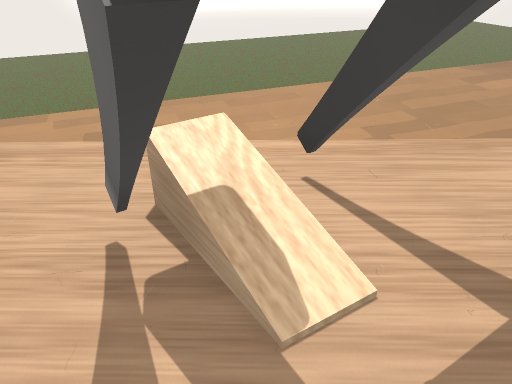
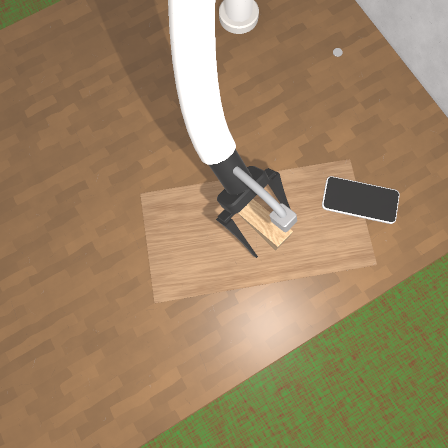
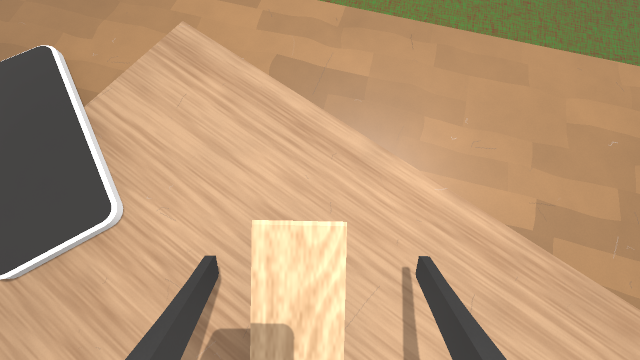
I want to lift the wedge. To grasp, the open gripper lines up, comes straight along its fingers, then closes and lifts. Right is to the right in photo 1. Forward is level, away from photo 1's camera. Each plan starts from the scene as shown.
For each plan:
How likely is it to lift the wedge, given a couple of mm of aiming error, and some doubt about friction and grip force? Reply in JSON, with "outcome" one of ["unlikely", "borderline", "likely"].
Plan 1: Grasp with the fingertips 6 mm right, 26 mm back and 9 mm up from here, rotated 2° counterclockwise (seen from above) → {"outcome": "borderline"}
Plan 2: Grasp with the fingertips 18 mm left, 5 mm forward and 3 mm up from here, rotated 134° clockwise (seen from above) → {"outcome": "unlikely"}
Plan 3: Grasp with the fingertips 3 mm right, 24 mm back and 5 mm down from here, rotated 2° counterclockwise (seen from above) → {"outcome": "likely"}
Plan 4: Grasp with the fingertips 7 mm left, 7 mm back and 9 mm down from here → {"outcome": "likely"}
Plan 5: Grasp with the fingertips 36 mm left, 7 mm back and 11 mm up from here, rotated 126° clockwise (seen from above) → {"outcome": "unlikely"}
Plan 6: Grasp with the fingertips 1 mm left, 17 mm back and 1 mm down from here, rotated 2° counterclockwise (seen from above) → {"outcome": "likely"}
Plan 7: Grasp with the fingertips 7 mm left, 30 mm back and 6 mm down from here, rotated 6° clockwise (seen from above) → {"outcome": "likely"}
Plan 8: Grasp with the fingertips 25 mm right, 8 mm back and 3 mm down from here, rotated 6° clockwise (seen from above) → {"outcome": "likely"}
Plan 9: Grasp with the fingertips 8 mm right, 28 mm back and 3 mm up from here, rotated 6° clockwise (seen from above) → {"outcome": "likely"}
